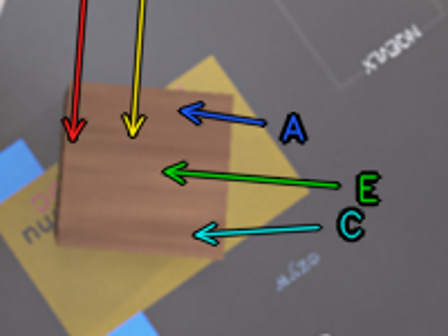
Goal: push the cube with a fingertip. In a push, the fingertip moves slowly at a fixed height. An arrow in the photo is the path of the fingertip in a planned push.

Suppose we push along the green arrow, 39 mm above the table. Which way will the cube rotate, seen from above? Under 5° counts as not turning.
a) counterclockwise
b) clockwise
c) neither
c
